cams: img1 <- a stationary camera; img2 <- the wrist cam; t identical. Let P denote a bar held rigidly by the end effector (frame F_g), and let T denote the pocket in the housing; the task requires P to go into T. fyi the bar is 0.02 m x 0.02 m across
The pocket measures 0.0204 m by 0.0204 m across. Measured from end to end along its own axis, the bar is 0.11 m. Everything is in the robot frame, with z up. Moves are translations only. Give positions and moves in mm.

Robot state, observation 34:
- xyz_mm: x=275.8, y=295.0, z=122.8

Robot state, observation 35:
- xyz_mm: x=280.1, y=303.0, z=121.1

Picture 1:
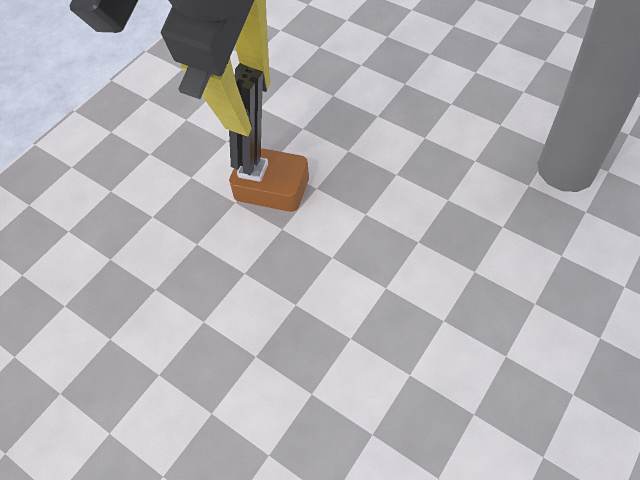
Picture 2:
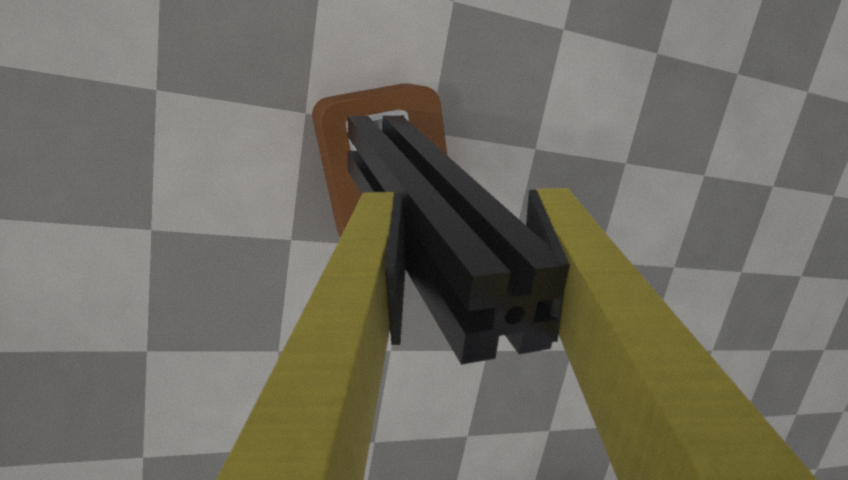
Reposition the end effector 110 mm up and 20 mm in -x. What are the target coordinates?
x=260.1, y=303.0, z=231.1
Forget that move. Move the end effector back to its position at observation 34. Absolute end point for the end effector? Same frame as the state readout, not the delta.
x=275.8, y=295.0, z=122.8
